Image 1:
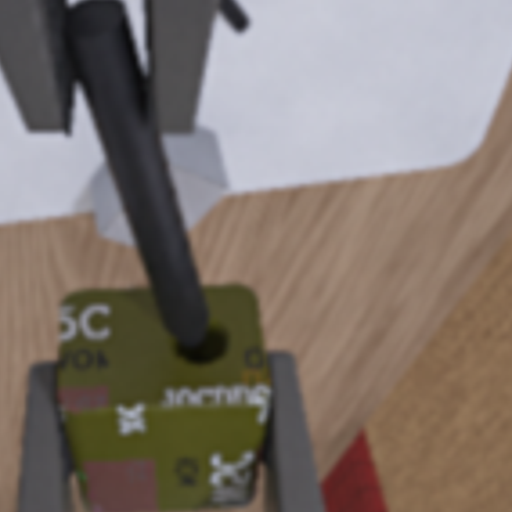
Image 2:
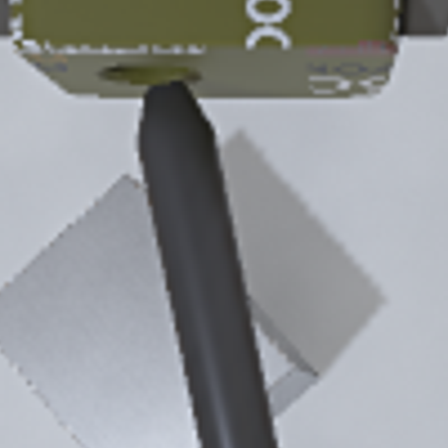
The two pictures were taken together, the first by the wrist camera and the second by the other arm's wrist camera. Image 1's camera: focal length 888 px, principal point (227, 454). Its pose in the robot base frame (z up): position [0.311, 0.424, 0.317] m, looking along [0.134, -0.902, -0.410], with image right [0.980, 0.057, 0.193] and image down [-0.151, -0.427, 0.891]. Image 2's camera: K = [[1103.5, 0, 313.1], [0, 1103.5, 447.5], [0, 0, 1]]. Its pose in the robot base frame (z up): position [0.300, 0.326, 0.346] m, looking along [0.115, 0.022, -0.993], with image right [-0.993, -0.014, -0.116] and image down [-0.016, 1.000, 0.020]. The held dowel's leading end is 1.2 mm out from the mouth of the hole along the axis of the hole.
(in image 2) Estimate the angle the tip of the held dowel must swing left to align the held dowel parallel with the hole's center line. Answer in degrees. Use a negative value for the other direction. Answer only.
-11

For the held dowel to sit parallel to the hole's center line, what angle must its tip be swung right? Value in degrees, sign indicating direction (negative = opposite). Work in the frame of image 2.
11

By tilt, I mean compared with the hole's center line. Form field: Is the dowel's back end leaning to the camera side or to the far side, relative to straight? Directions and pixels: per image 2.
The back end leans 2° to the camera side.

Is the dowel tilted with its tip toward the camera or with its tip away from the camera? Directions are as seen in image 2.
It's tilted 2° with its tip away from the camera.
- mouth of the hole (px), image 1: (199, 340)
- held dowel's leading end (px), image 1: (191, 336)
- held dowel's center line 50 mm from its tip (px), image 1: (117, 96)
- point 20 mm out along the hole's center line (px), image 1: (200, 259)
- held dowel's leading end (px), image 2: (165, 86)
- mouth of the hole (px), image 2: (151, 75)
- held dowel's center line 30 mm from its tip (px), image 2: (223, 371)
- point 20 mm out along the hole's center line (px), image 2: (154, 271)
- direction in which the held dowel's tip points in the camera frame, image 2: [-0.19, -0.97, -0.13]
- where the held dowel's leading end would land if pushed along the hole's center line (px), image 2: (165, 75)
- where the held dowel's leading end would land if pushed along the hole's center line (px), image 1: (191, 340)
